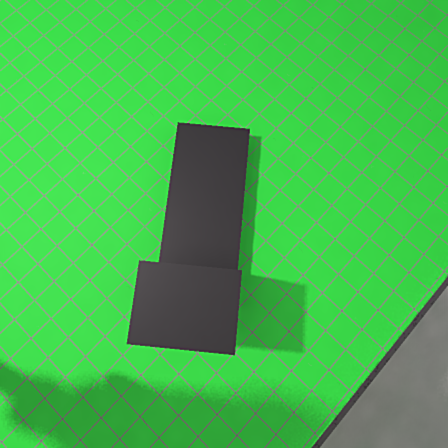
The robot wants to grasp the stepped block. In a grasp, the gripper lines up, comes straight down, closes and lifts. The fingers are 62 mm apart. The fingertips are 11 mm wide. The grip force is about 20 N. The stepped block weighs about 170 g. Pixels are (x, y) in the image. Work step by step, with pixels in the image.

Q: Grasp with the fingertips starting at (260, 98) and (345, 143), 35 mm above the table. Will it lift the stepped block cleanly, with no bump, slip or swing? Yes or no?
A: Way in: clear.
Between the pads: nothing. They close 98 mm to the side of it.
Answer: No
